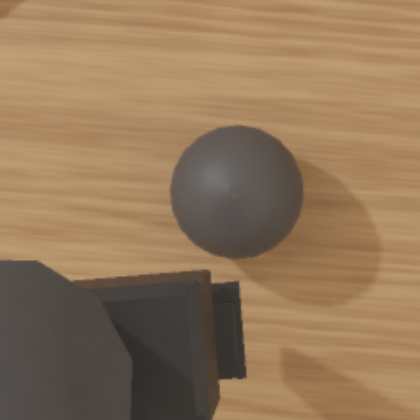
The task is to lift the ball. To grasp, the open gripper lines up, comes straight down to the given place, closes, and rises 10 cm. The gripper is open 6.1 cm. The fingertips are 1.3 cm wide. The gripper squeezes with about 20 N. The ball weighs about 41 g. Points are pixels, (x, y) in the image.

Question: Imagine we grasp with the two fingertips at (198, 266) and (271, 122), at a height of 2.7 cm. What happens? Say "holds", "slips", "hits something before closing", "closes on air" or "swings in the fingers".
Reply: holds
